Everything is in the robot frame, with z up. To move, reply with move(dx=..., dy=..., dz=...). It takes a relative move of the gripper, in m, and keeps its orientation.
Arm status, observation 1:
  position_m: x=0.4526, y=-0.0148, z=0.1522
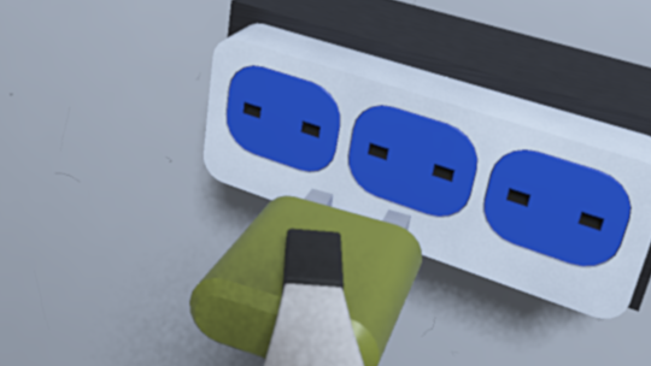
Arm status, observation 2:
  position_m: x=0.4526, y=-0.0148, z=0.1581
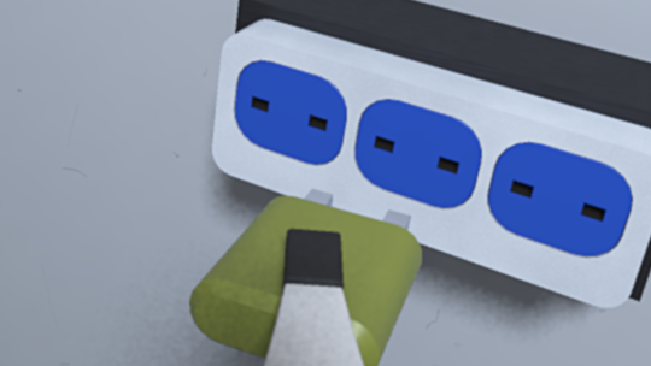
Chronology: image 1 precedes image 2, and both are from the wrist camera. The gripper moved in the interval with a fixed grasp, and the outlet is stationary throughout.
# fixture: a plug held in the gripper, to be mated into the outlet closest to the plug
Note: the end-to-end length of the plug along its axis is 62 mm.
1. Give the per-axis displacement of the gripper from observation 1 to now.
x=0.0000, y=0.0000, z=0.0059
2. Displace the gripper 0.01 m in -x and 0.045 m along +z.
move(dx=-0.0100, dy=0.0000, dz=0.0450)
